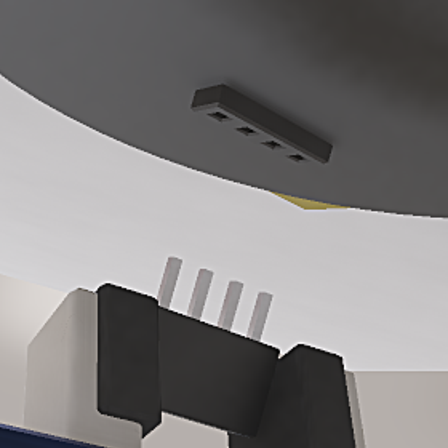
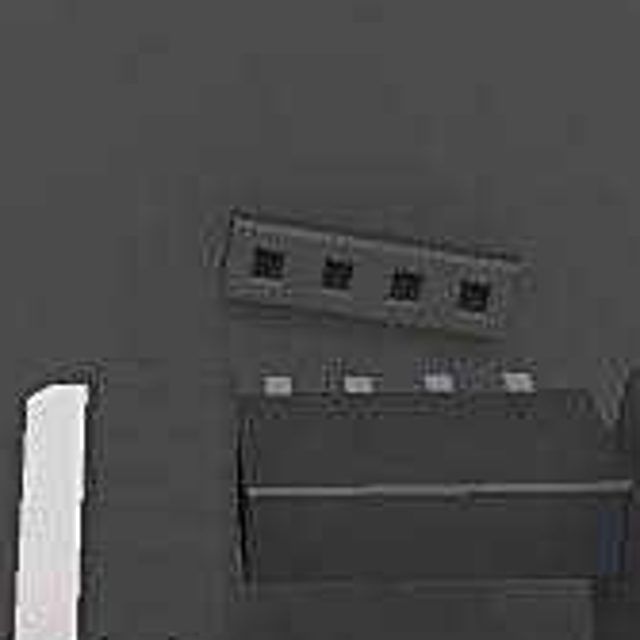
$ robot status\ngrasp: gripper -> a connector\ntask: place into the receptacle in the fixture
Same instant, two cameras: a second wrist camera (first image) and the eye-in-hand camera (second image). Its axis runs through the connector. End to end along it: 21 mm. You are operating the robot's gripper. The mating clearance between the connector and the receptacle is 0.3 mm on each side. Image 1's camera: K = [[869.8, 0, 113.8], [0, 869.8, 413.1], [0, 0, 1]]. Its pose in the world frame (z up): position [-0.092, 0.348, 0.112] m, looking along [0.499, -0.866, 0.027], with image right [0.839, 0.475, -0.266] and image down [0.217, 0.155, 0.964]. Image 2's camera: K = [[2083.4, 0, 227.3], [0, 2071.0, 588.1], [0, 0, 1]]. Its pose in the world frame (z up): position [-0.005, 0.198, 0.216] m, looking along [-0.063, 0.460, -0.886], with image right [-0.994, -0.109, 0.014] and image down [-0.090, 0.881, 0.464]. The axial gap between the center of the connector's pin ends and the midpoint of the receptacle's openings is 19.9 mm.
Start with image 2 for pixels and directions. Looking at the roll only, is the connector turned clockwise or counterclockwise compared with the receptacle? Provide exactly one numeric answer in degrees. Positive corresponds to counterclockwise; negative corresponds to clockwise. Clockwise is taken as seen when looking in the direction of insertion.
+10
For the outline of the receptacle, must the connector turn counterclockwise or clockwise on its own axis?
clockwise
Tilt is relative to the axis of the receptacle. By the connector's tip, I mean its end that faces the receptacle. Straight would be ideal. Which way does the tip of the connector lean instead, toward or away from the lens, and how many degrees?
Toward the lens, 2°
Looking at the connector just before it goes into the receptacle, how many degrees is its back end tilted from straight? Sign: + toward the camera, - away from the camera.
-2°
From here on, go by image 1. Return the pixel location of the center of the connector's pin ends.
[221, 276]
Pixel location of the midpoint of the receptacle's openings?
[260, 138]
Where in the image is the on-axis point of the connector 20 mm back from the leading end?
[182, 413]
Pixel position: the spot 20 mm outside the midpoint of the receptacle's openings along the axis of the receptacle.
[222, 277]
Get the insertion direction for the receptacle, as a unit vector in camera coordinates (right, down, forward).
[0.27, -0.96, -0.03]
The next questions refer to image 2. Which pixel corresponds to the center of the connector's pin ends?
[396, 386]
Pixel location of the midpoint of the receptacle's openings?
[371, 283]
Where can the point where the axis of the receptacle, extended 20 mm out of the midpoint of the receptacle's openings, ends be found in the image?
[395, 387]
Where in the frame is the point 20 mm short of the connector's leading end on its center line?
[435, 532]
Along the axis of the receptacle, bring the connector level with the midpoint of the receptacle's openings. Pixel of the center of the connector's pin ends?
[372, 283]
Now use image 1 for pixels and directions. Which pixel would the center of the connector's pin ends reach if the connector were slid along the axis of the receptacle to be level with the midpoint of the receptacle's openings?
[260, 138]
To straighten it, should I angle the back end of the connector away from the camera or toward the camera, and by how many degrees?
Away from the camera, 2 degrees
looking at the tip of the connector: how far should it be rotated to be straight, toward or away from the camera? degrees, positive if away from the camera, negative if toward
-2°
